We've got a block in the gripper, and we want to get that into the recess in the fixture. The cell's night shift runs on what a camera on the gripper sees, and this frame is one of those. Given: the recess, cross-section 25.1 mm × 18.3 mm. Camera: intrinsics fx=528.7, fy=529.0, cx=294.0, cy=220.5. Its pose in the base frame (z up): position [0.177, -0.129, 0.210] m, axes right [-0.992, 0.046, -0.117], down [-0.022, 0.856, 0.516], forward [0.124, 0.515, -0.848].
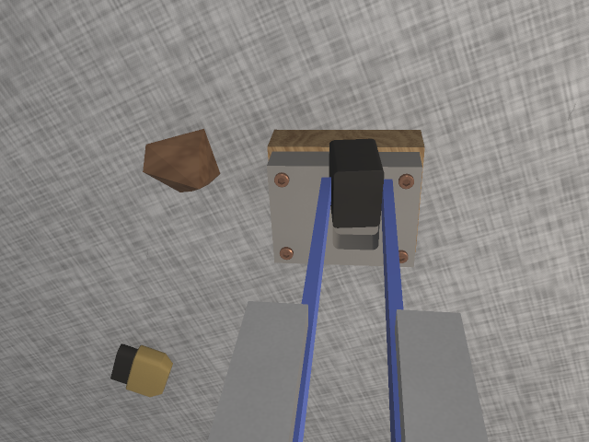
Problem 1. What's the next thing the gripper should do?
Swing the block's rear end 7° left and 7° towards the camera, pivoting on its leading end. Move the block 3 mm right and 26 mm away from the camera. Then guide it straight in.

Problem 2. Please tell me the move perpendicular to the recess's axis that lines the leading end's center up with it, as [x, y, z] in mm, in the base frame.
[-1.9, 26.0, 0.0]

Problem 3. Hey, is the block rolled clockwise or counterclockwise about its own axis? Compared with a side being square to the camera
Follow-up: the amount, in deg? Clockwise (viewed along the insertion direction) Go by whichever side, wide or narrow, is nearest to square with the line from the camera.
clockwise, 11°

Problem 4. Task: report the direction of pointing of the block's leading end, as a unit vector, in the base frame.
[0.12, -0.13, -0.98]

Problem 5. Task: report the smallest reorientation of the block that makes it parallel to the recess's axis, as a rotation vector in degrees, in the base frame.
[8, 7, 0]

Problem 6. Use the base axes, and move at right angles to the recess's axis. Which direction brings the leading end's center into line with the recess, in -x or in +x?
-x

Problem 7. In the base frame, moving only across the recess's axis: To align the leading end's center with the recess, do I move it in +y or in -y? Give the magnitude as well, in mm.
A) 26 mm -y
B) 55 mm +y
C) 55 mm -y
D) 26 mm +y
D
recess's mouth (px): (356, 223)
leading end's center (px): (351, 167)
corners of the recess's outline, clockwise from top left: (332, 194), (380, 195), (378, 250), (332, 249)
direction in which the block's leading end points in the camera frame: [-0.01, -0.62, 0.78]
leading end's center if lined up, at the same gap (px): (355, 228)
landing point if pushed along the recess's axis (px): (351, 162)
